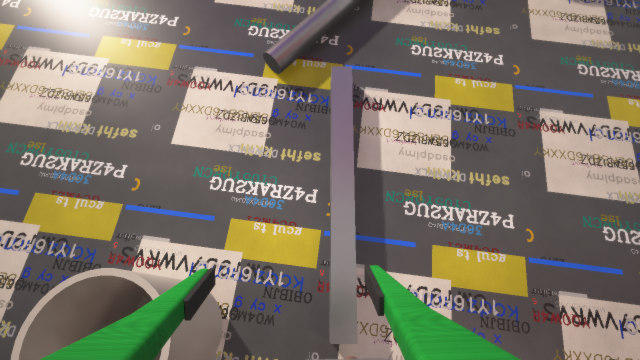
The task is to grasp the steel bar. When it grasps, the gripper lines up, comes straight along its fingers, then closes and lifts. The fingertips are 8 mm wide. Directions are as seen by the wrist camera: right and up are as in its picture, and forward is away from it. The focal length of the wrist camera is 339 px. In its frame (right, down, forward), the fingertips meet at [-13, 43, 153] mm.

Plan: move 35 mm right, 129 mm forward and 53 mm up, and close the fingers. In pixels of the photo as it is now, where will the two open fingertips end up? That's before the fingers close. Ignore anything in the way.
[306, 168] and [386, 167]

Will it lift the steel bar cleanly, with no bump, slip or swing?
Yes.
